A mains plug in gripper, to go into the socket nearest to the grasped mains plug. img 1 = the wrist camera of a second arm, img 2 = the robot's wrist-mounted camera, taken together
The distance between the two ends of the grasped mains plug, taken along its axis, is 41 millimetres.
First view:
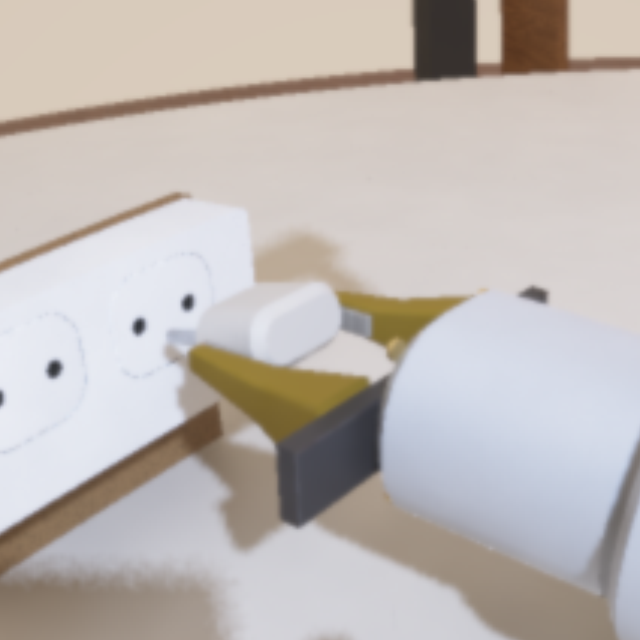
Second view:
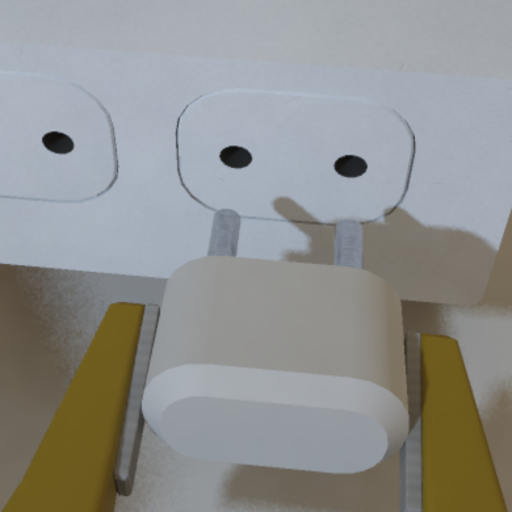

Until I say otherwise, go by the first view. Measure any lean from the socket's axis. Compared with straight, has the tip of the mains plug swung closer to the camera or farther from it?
farther

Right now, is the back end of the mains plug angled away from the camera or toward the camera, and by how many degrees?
Toward the camera, 5 degrees

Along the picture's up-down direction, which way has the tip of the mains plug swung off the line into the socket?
Downward
